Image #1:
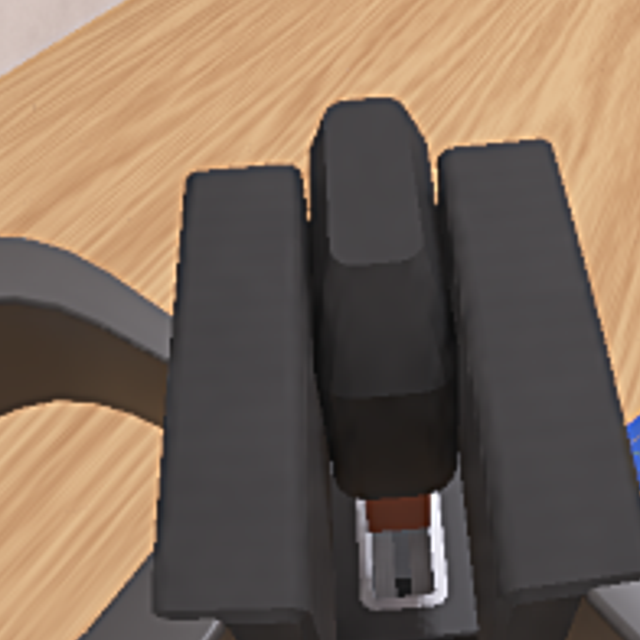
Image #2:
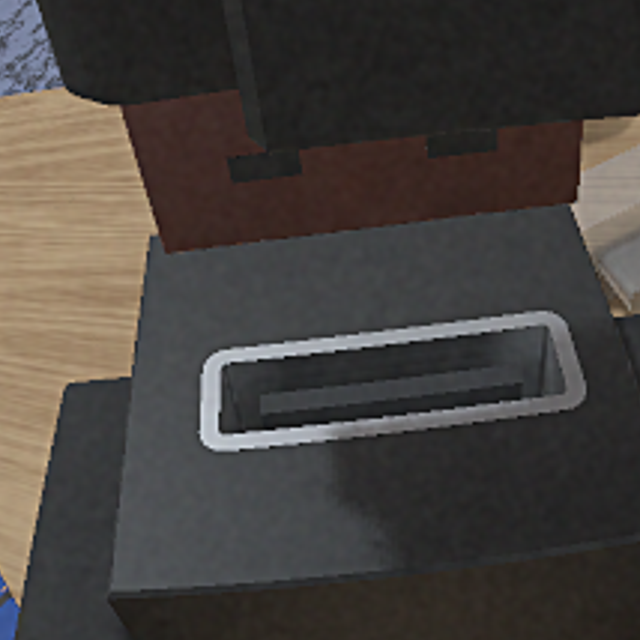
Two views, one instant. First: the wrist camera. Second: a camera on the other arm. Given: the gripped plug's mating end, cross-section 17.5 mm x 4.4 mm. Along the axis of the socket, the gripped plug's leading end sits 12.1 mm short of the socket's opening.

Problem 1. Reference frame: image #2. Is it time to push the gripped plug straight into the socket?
Yes. It's lined up and straight, so slide it straight in.
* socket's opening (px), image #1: [397, 500]
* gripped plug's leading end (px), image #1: [391, 428]
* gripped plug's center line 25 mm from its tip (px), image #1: [372, 200]
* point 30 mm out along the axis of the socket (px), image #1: [379, 281]
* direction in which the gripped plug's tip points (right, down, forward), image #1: [0.12, 0.77, 0.62]
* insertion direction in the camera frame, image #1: [0.12, 0.77, 0.62]
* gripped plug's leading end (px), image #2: [367, 198]
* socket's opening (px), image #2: [389, 379]
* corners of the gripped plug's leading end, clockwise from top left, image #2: [173, 194], [553, 146], [578, 206], [165, 258]
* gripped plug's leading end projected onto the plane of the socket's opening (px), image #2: [387, 380]
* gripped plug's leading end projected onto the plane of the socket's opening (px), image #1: [397, 499]
